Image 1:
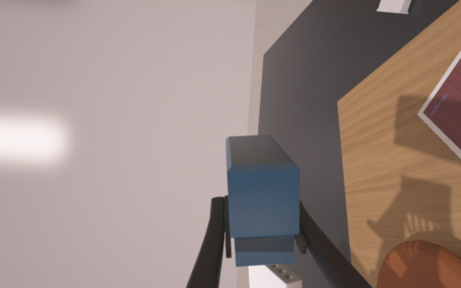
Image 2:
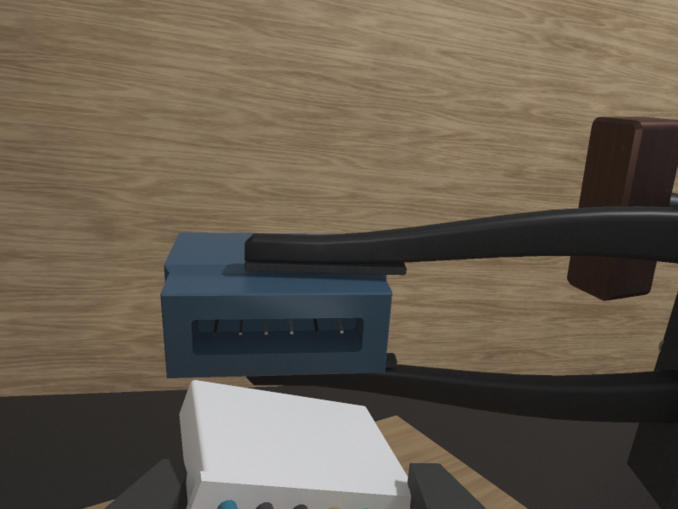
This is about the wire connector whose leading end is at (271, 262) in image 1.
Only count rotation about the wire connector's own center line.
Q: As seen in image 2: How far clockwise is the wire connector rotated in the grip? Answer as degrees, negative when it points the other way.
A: 19.4
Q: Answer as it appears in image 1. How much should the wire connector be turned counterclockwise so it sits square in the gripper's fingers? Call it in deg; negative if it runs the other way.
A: -19.4
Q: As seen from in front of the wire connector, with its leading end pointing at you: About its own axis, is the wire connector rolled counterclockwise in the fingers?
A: Yes
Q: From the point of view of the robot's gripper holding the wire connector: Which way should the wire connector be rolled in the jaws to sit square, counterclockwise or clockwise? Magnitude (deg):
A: Counterclockwise, 19.4°
